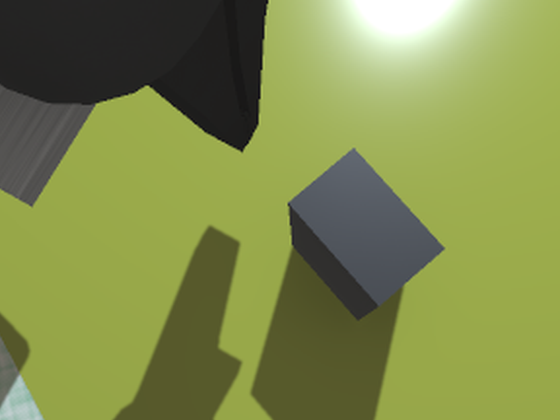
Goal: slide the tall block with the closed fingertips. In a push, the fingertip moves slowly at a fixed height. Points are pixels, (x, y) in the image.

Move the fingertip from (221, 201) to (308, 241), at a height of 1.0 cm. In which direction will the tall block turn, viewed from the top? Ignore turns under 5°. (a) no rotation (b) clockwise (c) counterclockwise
a
